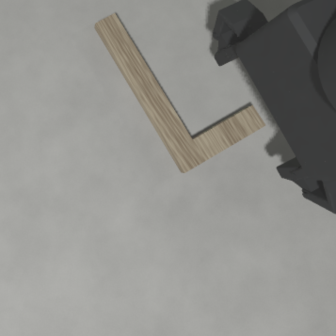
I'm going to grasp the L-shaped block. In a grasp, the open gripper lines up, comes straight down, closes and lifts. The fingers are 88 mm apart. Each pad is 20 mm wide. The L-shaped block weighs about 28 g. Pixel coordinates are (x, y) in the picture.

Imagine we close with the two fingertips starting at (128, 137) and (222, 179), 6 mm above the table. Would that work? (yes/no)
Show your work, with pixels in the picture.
Way in: clear.
The fingers overlap it by 4 mm from their tips.
They meet a corner or a slope.
That's too steep for friction to hold.
Answer: no
